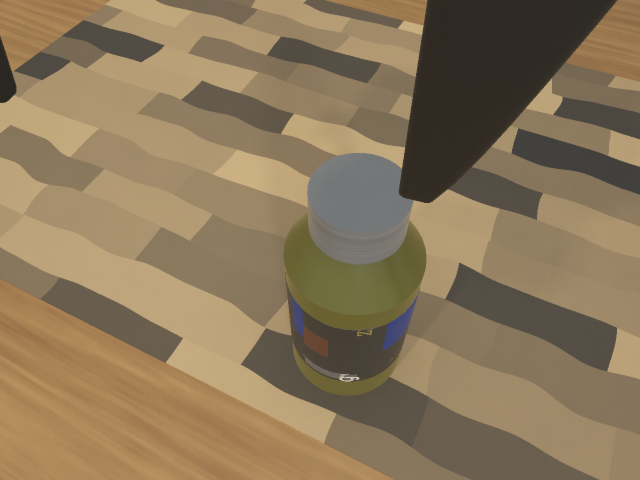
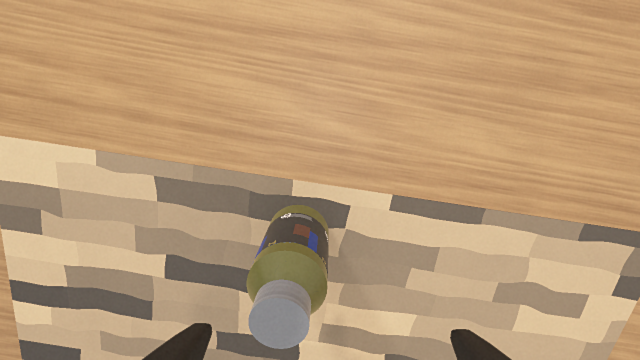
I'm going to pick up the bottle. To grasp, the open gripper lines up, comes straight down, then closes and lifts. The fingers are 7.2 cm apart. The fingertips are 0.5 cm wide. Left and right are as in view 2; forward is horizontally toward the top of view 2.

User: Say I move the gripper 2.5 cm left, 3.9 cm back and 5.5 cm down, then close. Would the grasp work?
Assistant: Yes.
